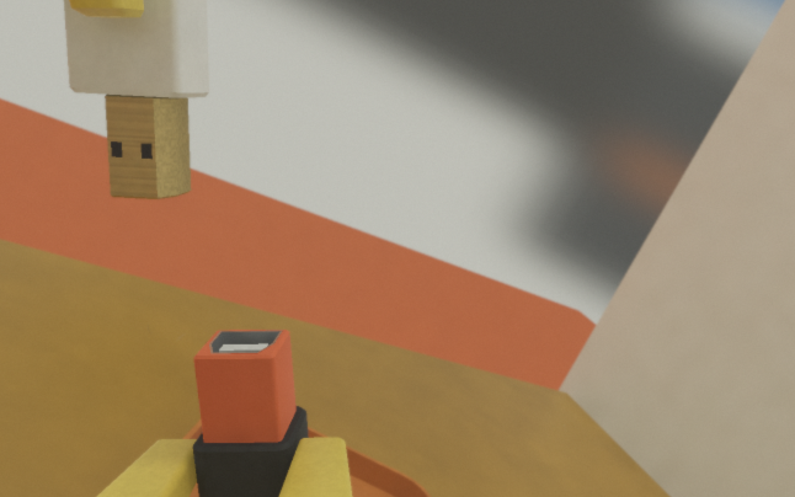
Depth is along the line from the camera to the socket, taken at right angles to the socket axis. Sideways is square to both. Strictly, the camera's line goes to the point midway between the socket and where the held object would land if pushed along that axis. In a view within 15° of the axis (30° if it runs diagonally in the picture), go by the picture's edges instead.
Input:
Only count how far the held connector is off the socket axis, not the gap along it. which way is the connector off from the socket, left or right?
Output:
left
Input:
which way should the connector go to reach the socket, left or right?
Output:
right
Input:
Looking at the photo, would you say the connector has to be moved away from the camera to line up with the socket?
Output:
Yes
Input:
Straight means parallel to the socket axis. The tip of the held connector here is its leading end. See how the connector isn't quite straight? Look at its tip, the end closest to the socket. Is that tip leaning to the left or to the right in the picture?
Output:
Left
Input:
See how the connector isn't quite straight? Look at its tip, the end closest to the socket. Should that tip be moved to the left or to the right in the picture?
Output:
Right
